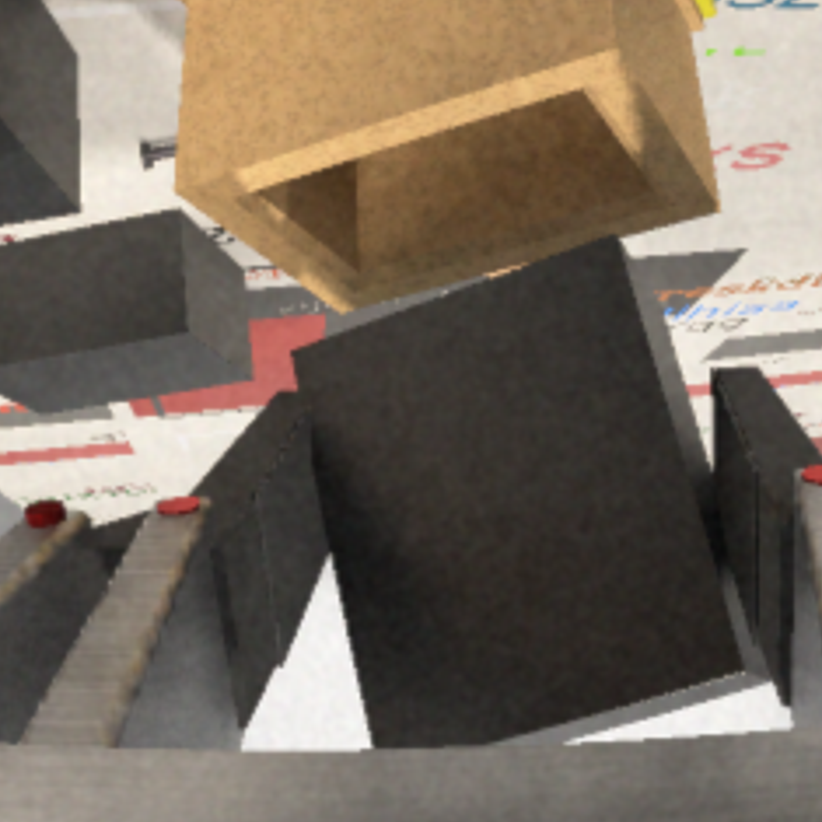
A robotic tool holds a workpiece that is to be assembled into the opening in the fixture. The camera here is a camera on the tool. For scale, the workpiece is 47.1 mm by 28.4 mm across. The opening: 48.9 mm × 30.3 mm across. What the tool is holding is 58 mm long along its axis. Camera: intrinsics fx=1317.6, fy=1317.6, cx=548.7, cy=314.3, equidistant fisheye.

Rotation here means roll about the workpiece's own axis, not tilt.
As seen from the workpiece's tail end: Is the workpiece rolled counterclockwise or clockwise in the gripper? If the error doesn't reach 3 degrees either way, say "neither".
counterclockwise

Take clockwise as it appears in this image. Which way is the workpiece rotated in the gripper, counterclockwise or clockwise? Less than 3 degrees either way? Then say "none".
counterclockwise

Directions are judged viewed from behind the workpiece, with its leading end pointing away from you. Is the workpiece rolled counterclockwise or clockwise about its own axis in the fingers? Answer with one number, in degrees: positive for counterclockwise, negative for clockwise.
14

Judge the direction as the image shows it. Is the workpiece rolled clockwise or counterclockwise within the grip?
counterclockwise
